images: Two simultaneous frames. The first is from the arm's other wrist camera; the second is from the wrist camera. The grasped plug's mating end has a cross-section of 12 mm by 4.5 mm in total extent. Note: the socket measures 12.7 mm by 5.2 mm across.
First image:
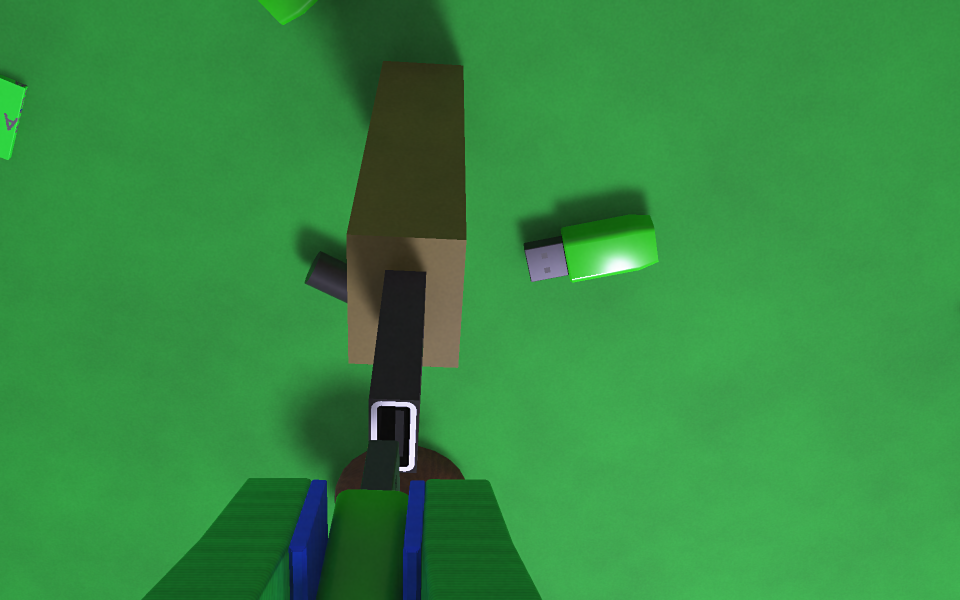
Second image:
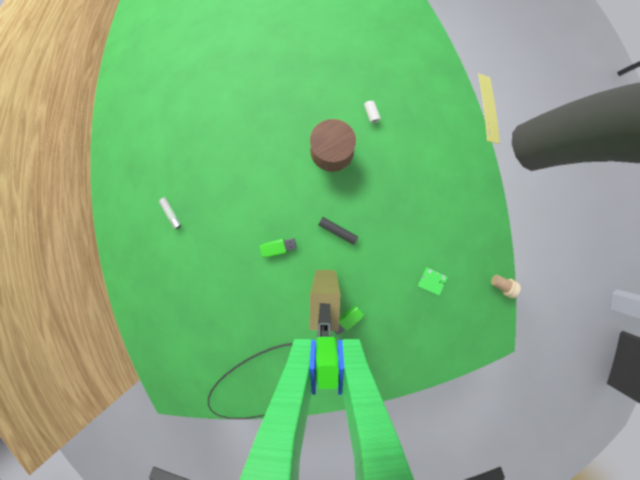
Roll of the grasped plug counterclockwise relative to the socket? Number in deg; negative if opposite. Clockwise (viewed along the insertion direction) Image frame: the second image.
2
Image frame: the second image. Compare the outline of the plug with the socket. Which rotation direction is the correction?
Clockwise
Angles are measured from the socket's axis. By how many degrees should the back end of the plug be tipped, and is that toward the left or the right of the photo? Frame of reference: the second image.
2°, toward the left.
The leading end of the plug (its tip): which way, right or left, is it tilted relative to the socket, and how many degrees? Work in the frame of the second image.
Left, 2°
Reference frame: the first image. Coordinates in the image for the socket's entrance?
(393, 437)
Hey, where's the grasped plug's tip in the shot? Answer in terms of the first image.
(384, 469)
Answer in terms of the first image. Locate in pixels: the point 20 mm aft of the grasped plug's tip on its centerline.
(369, 572)
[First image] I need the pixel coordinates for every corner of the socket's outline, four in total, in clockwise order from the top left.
(377, 405), (410, 406), (408, 467), (376, 466)
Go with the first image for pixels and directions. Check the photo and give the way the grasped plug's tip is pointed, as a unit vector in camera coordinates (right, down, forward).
[0.02, -0.54, 0.84]
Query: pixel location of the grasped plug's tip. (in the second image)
(325, 339)
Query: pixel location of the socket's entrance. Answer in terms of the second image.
(324, 333)
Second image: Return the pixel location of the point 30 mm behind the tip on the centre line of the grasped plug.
(327, 366)
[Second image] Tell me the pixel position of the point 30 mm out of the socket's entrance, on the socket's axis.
(323, 358)
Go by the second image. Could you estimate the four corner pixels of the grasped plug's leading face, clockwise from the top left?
(321, 330), (329, 330), (329, 348), (321, 348)
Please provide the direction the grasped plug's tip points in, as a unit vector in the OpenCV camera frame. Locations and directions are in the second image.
[-0.04, -0.04, 1.00]
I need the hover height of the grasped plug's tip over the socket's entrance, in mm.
8 mm
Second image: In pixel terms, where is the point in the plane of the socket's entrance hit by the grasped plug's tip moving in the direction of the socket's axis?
(325, 334)
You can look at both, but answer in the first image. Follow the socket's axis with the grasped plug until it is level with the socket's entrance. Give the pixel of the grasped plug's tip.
(388, 435)
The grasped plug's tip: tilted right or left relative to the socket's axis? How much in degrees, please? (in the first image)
right, 2 degrees
